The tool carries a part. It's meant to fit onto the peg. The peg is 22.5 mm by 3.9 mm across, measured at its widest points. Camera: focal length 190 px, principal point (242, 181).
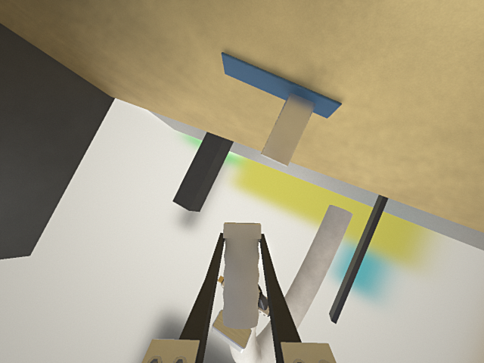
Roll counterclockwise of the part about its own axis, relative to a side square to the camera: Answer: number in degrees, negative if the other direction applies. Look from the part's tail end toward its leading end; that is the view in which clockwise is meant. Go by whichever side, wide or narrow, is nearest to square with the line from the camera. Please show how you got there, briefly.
Across its leading end, its midline runs from (223, 222) to (260, 223)
Square to the camera, that would run from (223, 222) to (260, 223)
So it's rolled about 0°
=> 0
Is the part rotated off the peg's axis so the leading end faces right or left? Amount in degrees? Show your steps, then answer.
Leading end at (242, 223)
50 mm back along its center line: (241, 292)
If it were straight, that would be at (213, 284)
The difference has a component of 28.0 px right
At about 1.36 px/mm, that's 28.0 / 1.36 = 20.6 mm
Its tail end leans asin(20.6 / 50) = 24° that way, so its leading end points left
=> Left, 24 degrees
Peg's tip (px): (273, 160)
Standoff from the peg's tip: 53.3 mm
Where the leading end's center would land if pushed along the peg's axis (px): (271, 161)
